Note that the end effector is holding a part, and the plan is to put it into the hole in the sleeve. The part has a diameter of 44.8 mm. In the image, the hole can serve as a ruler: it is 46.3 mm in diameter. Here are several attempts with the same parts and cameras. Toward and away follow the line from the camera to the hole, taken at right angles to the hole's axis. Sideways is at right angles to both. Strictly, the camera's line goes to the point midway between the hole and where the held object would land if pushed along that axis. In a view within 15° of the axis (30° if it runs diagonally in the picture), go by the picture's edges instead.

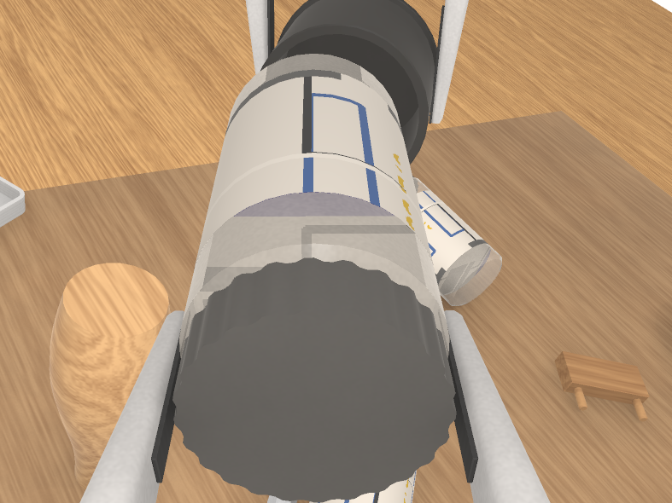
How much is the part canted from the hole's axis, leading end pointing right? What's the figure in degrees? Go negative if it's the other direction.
-10

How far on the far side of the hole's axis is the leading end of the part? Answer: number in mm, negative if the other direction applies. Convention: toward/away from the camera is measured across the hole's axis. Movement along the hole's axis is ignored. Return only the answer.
-2.2
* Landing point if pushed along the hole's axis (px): [328, 103]

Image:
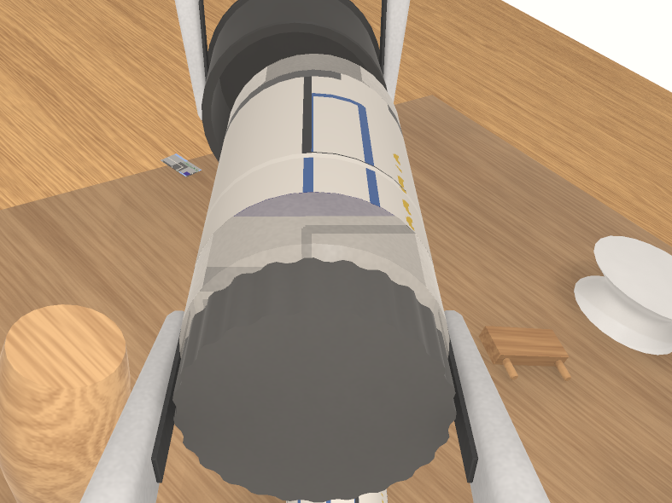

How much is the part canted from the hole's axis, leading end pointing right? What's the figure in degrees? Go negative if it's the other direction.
2

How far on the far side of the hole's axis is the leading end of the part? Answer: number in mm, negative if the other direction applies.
0.6
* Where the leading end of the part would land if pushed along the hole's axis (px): [312, 120]

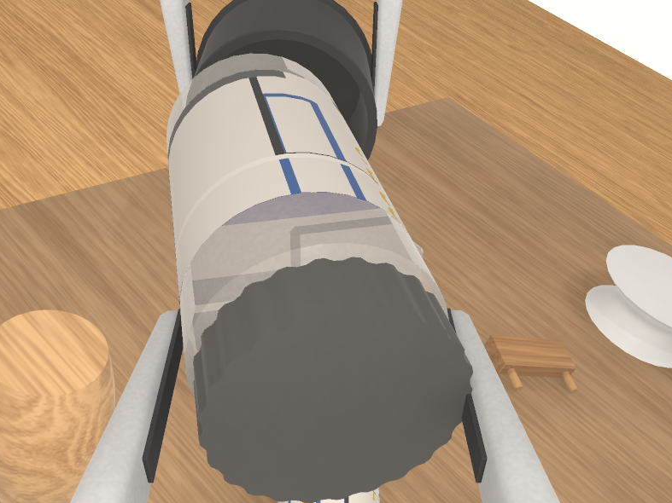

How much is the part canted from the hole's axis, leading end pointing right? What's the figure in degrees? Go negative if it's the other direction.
-11
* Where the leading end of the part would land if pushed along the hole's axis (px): [255, 126]

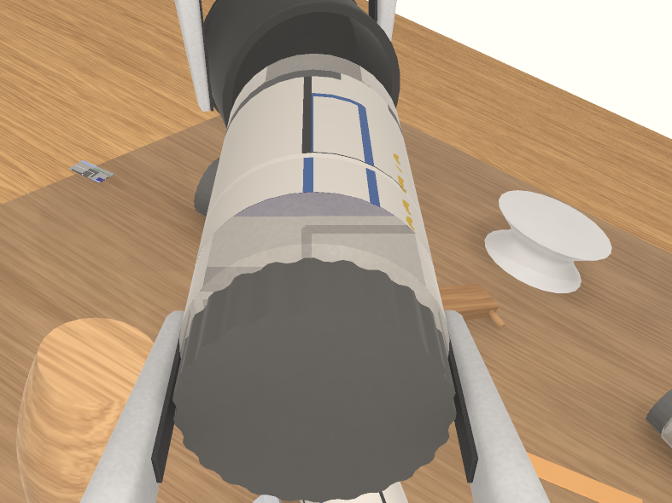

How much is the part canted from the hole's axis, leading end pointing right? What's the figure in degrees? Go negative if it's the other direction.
16

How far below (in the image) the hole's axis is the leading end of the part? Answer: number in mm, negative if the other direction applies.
3.2
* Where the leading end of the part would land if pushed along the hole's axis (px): [297, 111]

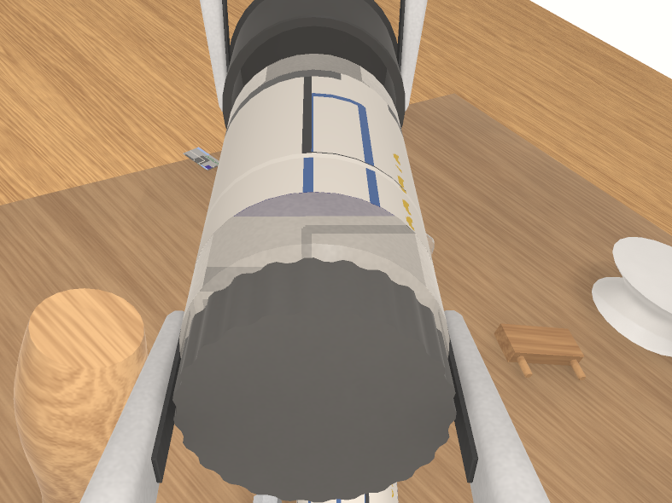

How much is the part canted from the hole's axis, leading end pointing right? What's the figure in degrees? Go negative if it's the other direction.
0

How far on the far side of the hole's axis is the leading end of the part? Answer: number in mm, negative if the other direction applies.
0.0
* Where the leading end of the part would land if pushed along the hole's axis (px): [313, 111]

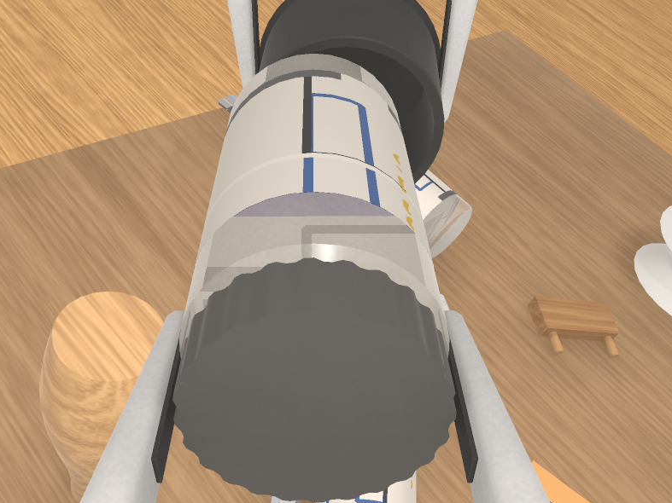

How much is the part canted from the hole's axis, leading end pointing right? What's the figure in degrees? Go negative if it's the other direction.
-3

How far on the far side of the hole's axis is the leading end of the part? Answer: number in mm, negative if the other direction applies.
0.6
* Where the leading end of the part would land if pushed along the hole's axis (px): [314, 131]

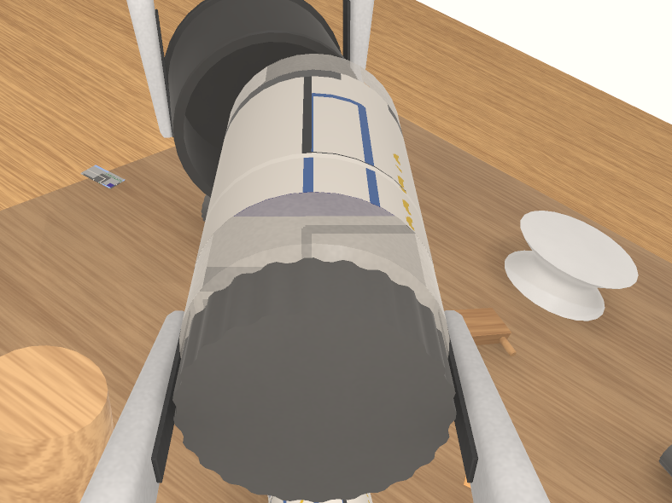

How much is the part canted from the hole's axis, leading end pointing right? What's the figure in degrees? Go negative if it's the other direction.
11

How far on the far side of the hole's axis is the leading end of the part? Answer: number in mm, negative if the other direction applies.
4.1
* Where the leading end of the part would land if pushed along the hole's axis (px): [310, 130]

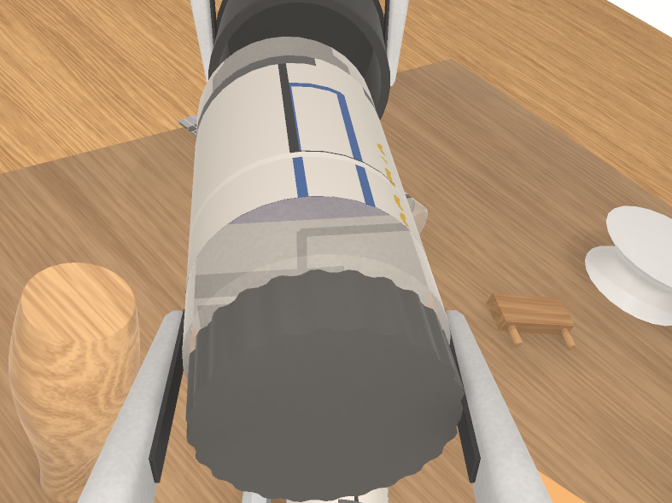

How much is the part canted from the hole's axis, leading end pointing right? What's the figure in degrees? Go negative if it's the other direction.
-5

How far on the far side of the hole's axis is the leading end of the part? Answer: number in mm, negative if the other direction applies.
-1.0
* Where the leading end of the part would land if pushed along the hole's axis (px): [288, 83]
